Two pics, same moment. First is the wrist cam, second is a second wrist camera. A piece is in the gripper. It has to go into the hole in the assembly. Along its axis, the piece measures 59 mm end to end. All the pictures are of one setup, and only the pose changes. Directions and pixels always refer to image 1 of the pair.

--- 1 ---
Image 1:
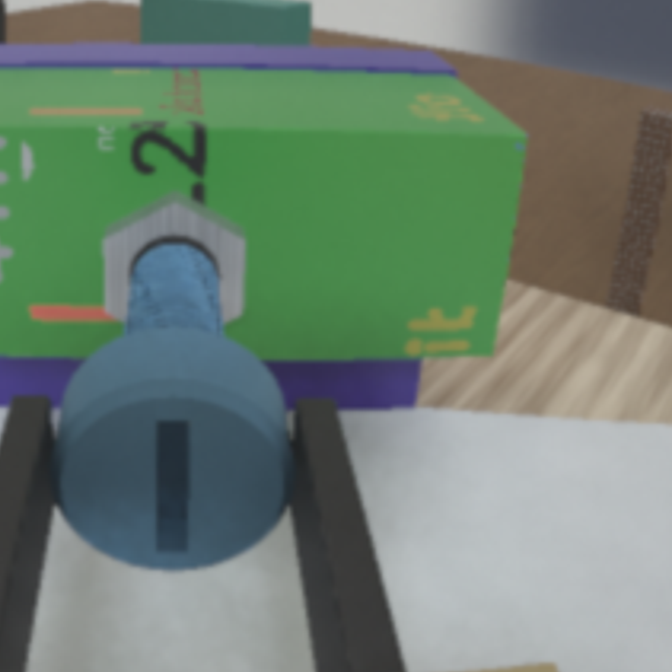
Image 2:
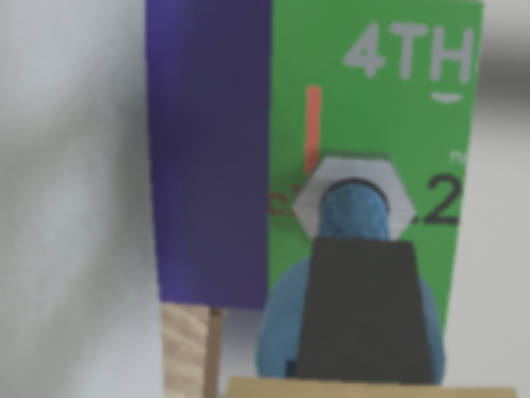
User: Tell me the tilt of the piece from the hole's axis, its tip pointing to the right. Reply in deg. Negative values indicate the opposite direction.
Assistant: 0
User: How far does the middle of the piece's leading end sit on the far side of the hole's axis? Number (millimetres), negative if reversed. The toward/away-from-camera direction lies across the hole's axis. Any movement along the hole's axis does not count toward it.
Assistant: 0.0
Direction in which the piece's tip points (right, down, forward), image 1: [0.00, -0.36, 0.93]

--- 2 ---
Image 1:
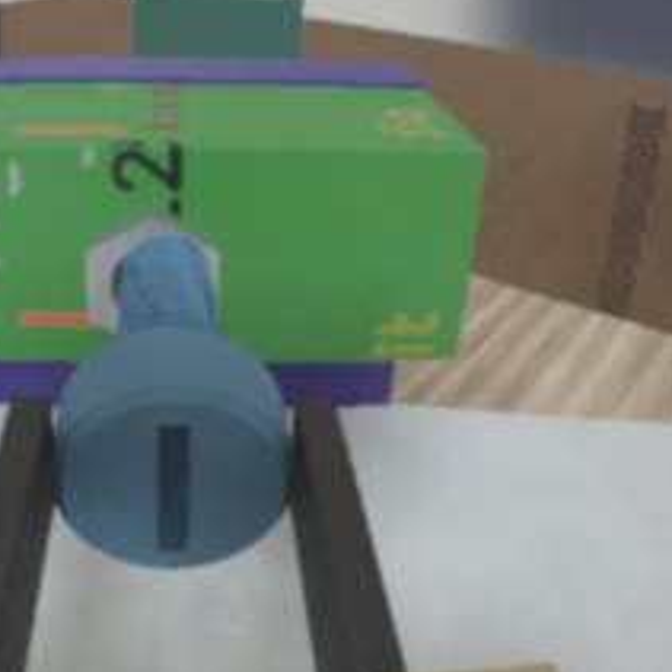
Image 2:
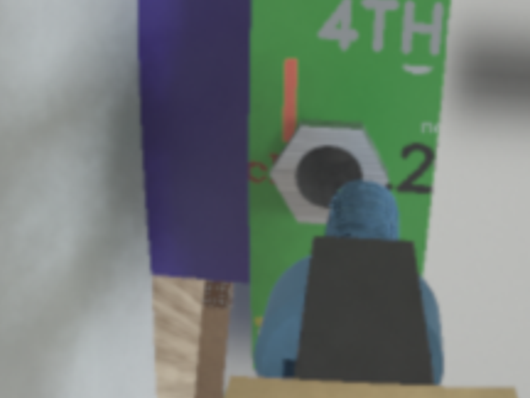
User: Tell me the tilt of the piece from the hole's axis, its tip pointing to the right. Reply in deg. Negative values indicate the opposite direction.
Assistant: -1
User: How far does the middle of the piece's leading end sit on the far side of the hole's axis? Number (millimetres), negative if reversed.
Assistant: -8.9
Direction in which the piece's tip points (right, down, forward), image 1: [-0.03, -0.40, 0.91]

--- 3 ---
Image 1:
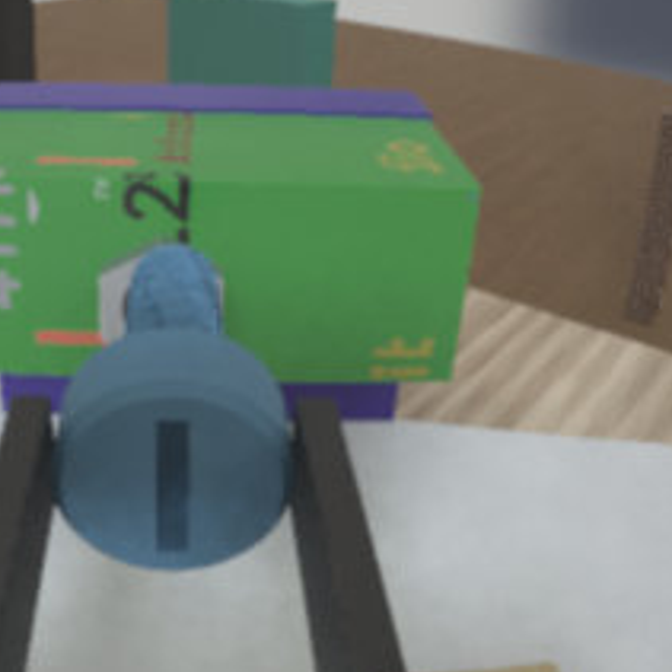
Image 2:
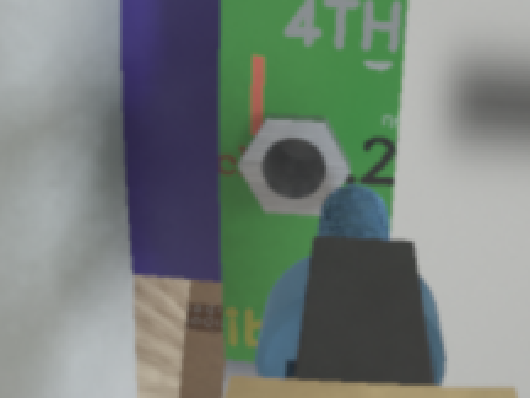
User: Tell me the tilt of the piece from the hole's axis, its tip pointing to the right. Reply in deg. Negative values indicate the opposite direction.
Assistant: -2
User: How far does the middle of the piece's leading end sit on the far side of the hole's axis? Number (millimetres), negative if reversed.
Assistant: -16.3
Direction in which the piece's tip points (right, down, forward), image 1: [0.00, -0.36, 0.93]
